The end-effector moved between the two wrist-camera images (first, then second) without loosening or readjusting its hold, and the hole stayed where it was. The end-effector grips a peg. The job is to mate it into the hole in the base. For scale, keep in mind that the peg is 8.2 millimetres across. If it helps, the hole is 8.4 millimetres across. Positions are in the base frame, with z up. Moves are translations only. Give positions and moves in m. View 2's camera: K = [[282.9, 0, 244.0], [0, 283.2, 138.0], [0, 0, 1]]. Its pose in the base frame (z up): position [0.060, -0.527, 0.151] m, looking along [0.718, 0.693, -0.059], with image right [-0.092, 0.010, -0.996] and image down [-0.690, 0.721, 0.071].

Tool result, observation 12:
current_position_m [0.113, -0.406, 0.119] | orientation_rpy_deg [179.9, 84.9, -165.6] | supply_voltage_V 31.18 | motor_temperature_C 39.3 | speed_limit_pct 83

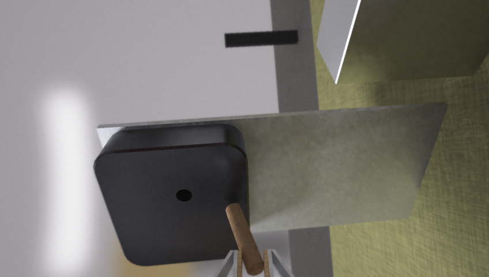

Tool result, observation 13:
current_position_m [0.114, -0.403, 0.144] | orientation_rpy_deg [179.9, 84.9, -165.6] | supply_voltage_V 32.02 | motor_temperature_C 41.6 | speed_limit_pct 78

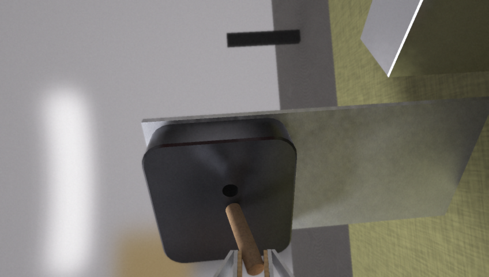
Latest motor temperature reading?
41.6 C
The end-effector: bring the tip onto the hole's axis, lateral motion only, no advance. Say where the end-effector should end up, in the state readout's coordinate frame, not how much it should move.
[0.117, -0.414, 0.145]
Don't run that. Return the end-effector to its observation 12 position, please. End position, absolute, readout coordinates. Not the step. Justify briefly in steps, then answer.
Now at [0.114, -0.403, 0.144]
Move by [-0.001, -0.003, -0.025]
x: 0.114 - 0.001 = 0.113
y: -0.403 - 0.003 = -0.406
z: 0.144 - 0.025 = 0.119
Final answer: [0.113, -0.406, 0.119]
